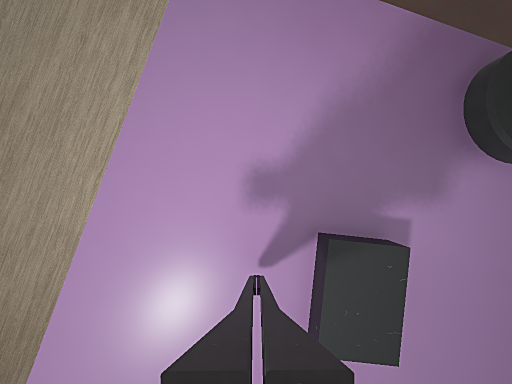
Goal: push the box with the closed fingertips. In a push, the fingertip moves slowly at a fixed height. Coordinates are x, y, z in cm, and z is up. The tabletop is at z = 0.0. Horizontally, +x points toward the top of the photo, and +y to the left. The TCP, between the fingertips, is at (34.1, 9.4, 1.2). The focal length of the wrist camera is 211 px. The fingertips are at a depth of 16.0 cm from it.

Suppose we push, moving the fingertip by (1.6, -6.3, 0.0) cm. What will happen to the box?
It slides, and turns clockwise by about 25° (seen from above).

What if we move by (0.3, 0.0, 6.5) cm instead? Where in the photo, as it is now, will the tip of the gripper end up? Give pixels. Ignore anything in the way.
(257, 330)

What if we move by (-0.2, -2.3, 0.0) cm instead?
(286, 280)
